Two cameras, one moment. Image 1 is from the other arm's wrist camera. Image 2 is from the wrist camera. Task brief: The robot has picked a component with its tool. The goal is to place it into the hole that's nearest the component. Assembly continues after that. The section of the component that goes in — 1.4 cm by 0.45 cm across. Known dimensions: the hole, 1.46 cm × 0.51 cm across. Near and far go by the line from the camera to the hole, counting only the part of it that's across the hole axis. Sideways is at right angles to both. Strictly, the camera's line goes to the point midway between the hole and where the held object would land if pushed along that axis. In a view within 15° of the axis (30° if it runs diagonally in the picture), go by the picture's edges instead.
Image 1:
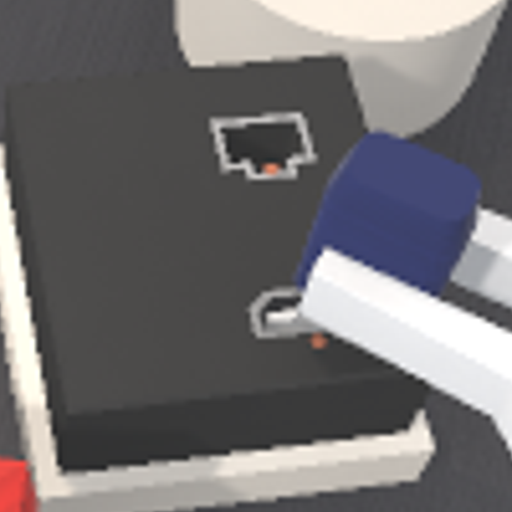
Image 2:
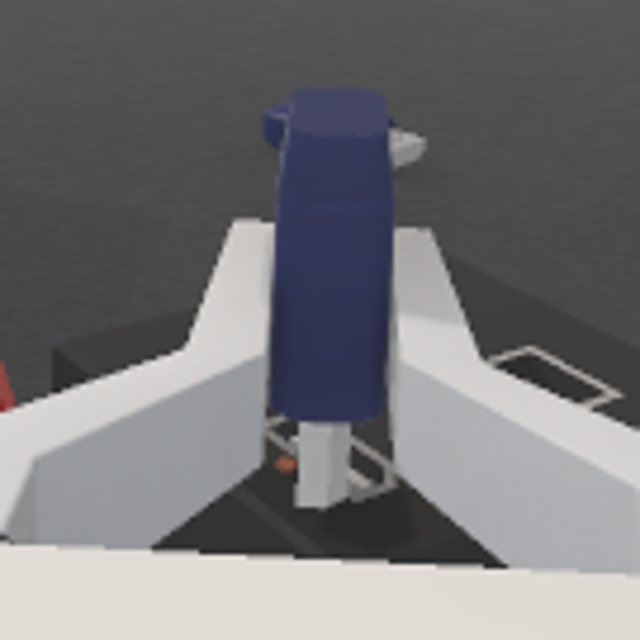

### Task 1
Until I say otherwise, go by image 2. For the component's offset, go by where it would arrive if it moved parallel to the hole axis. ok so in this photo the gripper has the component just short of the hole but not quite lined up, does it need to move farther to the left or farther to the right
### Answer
farther to the right
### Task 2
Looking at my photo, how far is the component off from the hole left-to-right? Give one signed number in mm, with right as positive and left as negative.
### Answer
-0.8 mm
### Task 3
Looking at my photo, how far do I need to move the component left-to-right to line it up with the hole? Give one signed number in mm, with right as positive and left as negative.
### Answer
+0.8 mm
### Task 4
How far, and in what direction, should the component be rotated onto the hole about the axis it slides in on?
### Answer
37 degrees counterclockwise
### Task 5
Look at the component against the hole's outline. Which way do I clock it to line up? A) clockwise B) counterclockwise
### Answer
B
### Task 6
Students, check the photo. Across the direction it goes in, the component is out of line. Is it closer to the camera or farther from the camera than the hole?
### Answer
Closer
